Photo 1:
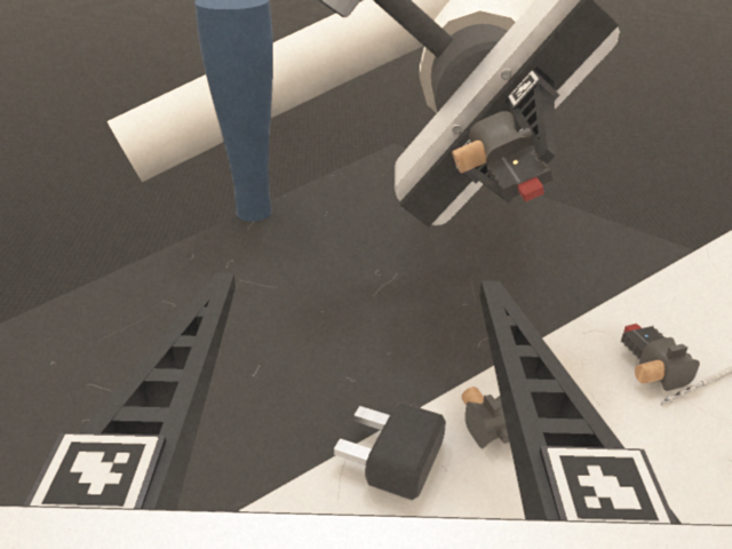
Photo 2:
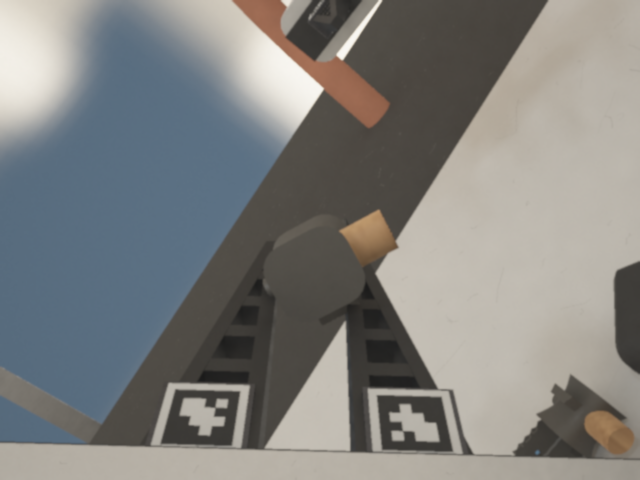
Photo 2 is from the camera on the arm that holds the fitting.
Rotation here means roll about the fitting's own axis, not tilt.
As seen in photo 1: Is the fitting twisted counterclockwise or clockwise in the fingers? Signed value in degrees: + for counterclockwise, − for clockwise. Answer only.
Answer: -30

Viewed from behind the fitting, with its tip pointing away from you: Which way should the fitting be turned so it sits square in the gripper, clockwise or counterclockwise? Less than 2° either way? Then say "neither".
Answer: Clockwise

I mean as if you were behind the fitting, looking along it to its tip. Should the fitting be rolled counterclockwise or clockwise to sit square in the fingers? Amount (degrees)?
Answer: Clockwise, 30°

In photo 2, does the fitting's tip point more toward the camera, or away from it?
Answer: Away
